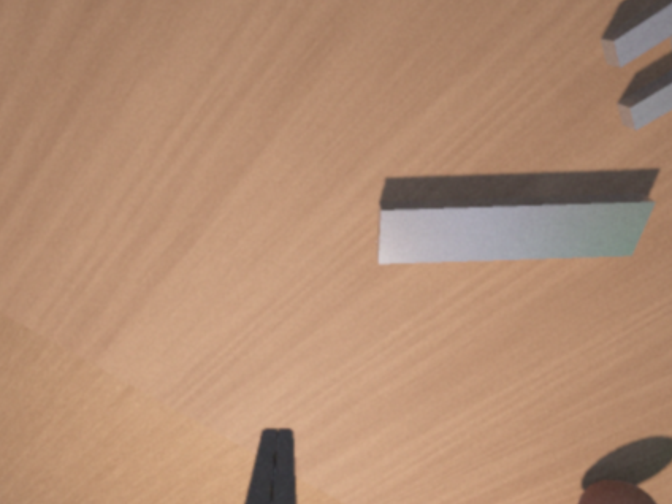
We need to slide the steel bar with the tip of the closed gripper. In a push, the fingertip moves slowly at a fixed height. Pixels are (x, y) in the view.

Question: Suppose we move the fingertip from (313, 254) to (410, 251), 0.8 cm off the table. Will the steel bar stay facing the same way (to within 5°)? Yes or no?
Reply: Yes
